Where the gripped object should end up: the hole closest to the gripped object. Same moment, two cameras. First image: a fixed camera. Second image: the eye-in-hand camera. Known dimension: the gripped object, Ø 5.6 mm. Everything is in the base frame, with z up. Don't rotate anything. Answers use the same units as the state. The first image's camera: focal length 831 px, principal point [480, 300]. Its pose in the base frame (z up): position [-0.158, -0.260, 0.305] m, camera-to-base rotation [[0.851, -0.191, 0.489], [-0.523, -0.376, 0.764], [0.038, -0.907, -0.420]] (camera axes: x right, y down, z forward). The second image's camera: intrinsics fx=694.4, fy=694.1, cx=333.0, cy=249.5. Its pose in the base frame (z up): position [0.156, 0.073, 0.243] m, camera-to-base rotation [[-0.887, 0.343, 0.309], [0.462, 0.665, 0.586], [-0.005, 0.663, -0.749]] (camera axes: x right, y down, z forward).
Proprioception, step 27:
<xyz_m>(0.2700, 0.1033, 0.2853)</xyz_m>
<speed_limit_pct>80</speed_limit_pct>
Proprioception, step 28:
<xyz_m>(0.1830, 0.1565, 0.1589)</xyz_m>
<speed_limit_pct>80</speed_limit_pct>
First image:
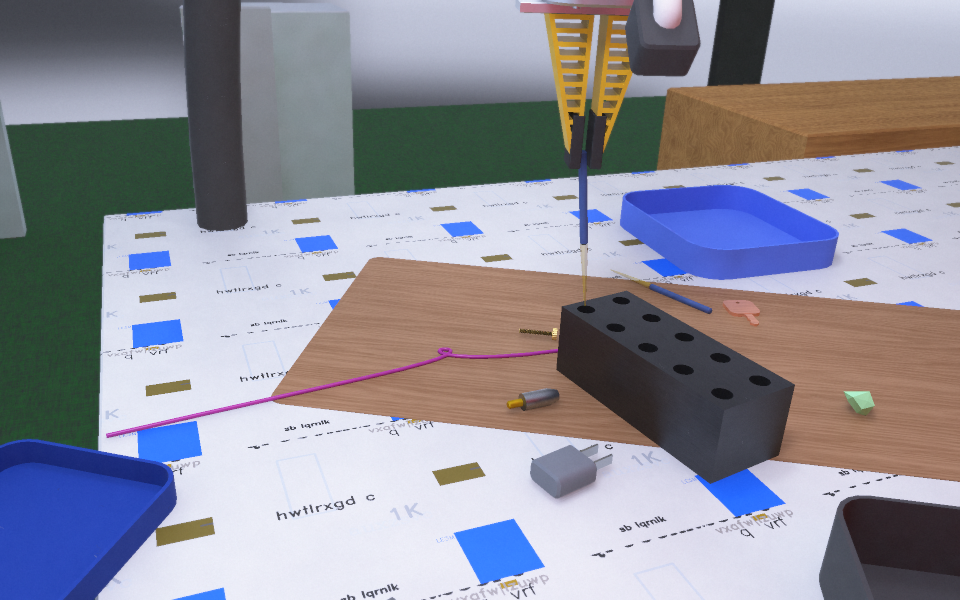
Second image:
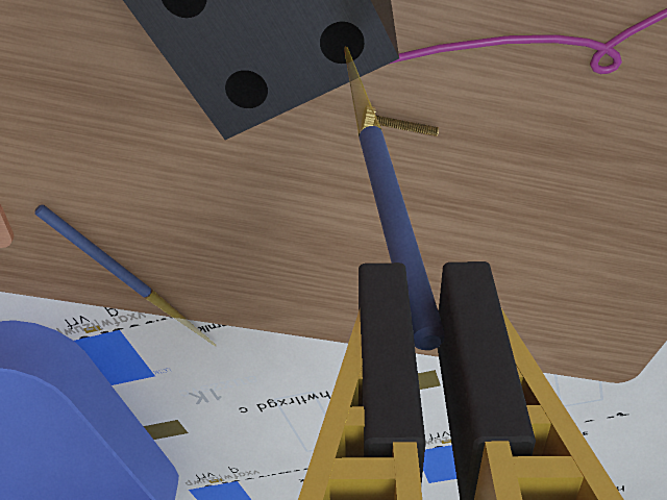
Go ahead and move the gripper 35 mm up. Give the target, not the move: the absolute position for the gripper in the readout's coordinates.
(0.1830, 0.1565, 0.1939)

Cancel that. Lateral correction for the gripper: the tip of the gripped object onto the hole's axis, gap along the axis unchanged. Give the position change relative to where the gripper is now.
(0.0008, -0.0009, 0.0000)
